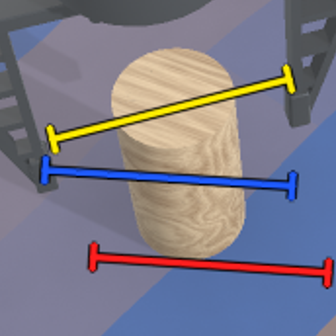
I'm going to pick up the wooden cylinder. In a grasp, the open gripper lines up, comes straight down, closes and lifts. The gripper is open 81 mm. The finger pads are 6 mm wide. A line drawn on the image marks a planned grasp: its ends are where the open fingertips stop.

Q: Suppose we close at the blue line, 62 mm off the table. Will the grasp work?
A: No.
